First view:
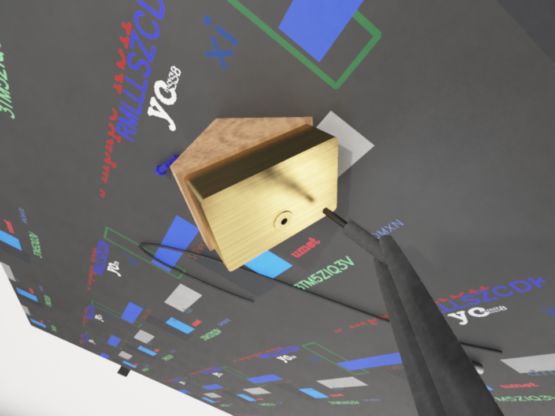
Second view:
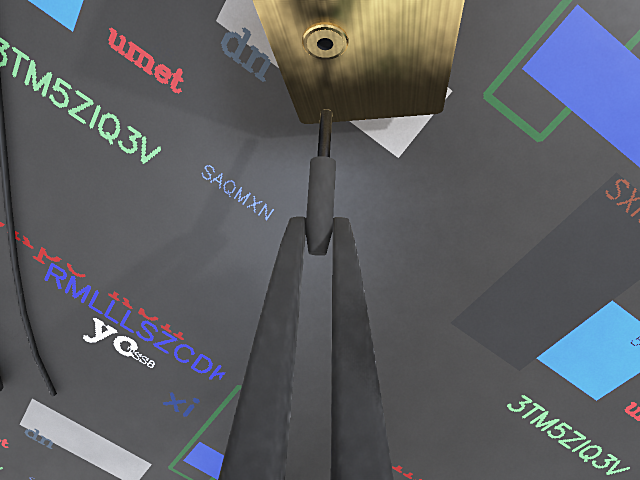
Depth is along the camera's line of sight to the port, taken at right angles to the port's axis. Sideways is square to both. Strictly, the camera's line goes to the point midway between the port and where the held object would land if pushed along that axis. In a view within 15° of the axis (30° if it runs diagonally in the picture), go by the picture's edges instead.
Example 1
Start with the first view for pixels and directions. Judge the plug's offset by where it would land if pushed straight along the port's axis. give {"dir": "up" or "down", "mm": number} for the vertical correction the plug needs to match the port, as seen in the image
{"dir": "down", "mm": 19.4}

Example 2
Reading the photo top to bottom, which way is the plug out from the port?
Toward the top

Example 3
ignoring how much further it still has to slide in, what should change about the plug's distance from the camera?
make it closer

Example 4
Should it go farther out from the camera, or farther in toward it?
Farther in toward the camera, 15.6 mm.

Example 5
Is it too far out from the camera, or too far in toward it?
Too far out from the camera, 15.6 mm.

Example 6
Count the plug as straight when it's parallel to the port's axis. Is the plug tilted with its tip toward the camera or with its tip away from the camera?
It's tilted 4° with its tip toward the camera.

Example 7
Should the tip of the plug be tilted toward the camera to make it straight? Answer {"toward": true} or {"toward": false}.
{"toward": false}

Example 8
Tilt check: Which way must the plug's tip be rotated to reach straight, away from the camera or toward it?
The tip must be rotated 4° away from the camera.
